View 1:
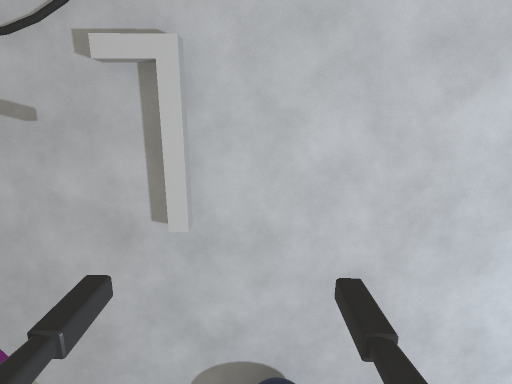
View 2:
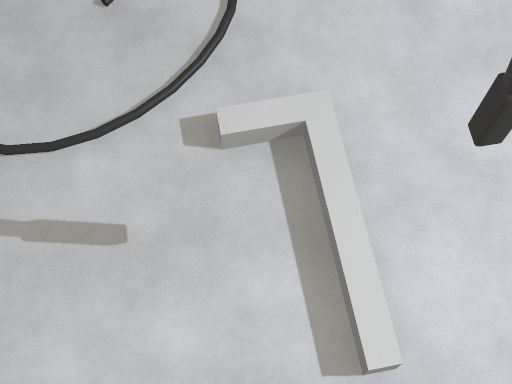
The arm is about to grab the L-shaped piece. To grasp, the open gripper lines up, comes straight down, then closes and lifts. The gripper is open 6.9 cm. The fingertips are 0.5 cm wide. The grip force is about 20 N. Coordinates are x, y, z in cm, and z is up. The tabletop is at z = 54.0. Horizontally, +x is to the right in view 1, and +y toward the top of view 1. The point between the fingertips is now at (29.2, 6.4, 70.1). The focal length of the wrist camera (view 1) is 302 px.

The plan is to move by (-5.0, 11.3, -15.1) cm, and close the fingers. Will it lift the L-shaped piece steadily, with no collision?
No
